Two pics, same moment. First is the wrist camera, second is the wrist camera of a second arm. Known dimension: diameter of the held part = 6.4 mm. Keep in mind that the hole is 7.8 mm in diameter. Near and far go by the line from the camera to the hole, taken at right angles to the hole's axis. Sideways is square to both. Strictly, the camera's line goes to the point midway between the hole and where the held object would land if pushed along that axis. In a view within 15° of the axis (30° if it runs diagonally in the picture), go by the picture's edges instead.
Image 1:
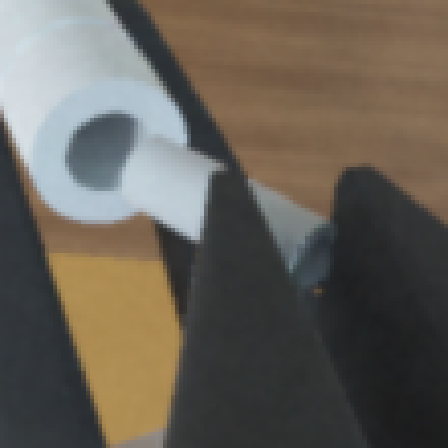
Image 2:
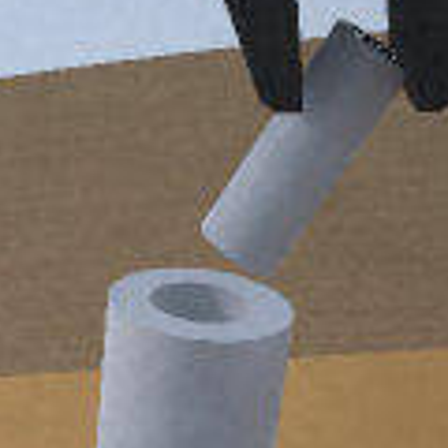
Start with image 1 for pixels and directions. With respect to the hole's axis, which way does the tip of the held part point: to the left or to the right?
left
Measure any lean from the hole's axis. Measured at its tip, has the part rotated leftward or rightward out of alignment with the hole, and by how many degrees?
Leftward, 25°
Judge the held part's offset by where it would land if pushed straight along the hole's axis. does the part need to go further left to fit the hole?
yes
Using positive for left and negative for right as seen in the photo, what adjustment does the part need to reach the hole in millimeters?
+2.2 mm
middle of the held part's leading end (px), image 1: (148, 170)
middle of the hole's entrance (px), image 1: (109, 152)
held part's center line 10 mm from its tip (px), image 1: (236, 217)
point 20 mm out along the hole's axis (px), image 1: (178, 280)
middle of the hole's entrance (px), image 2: (201, 302)
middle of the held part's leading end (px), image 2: (236, 249)
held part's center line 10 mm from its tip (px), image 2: (312, 140)
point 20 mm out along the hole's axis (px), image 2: (222, 36)
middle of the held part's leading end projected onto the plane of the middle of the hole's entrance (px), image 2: (231, 303)
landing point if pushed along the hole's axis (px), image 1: (134, 146)
